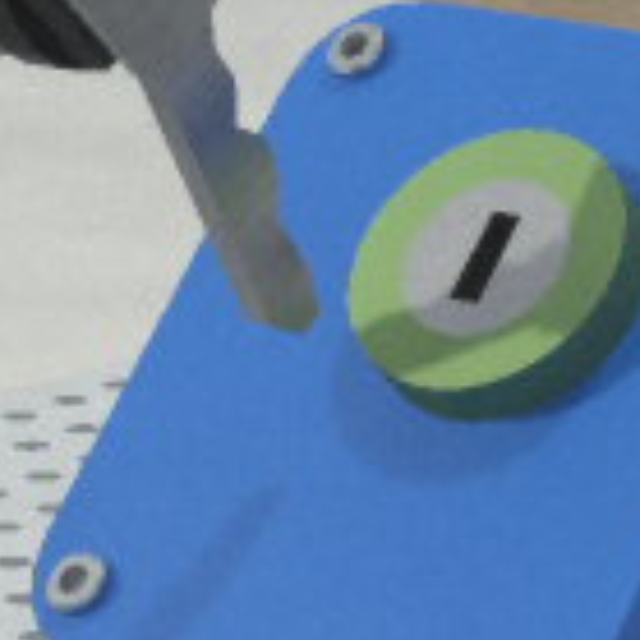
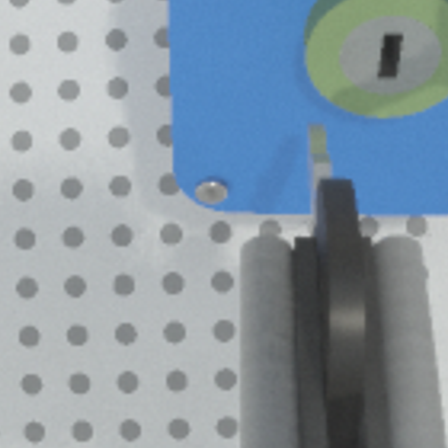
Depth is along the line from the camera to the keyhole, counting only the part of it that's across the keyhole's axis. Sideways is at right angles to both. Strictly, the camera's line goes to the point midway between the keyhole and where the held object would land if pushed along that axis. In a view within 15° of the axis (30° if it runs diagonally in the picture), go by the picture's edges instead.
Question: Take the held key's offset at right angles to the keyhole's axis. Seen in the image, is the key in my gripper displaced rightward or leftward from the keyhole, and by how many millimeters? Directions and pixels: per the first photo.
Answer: Leftward, 13 mm

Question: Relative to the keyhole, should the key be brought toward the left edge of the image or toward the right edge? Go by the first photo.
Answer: It should be brought toward the right edge.

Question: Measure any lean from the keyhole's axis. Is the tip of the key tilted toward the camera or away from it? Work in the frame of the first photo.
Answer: toward

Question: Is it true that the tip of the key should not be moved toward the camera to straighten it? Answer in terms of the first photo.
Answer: Yes

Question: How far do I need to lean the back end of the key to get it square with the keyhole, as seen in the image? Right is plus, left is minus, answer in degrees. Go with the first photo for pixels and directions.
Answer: -13°
